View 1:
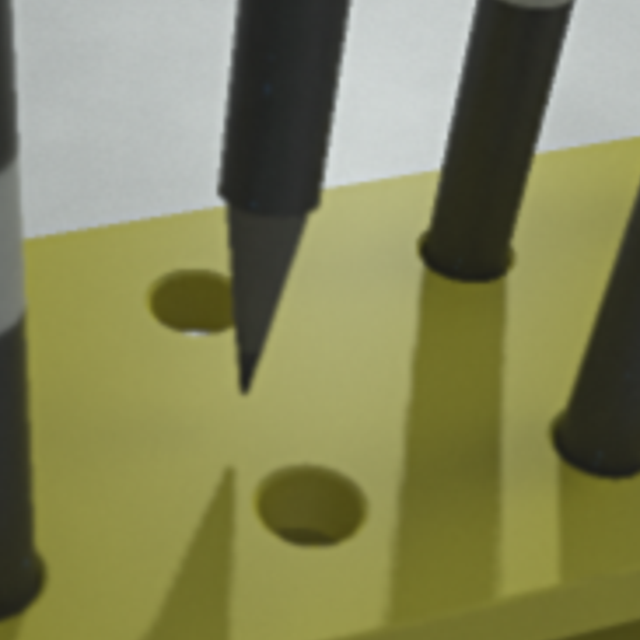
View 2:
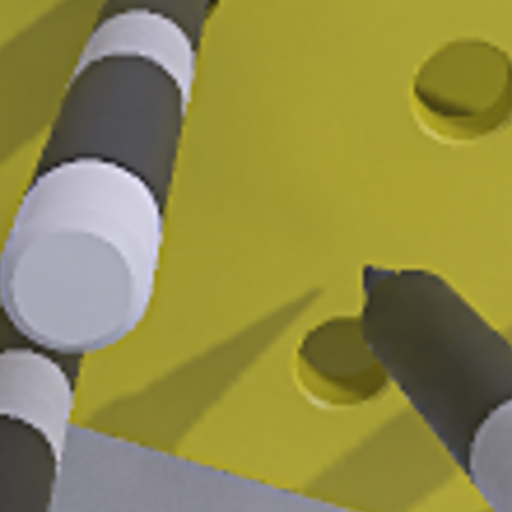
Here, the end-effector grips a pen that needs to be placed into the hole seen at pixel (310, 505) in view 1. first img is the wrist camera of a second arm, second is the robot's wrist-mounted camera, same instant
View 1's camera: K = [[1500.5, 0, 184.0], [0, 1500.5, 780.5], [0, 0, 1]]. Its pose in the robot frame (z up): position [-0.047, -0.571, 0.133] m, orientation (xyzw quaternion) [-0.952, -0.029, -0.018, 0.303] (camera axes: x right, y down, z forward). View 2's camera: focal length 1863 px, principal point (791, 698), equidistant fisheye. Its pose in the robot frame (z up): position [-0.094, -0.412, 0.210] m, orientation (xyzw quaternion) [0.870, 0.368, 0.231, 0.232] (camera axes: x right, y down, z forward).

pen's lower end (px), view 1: (244, 392)
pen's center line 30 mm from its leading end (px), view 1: (286, 55)
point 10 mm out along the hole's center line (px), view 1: (324, 422)
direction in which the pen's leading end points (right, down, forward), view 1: [-0.09, 0.74, 0.67]
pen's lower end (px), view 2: (367, 270)
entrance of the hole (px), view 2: (344, 364)
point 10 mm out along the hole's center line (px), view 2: (346, 407)
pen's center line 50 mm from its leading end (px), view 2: (508, 429)
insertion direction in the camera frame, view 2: [-0.23, -0.57, 0.79]
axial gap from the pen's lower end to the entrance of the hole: 4.1 mm
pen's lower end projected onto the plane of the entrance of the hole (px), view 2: (365, 254)
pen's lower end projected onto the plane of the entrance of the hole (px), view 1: (240, 425)
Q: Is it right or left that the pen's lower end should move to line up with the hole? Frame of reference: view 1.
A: right
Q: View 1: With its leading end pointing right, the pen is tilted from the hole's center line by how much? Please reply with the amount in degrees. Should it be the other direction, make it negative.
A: -0.7
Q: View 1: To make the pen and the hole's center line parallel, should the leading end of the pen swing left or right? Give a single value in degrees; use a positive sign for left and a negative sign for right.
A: -0.7
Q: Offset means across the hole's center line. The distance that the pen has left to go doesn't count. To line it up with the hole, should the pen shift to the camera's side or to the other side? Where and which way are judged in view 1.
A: the camera's side
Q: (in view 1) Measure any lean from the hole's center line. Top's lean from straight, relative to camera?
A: 12.9° away from the camera.
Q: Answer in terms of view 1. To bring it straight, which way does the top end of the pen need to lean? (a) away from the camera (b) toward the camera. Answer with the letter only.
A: b
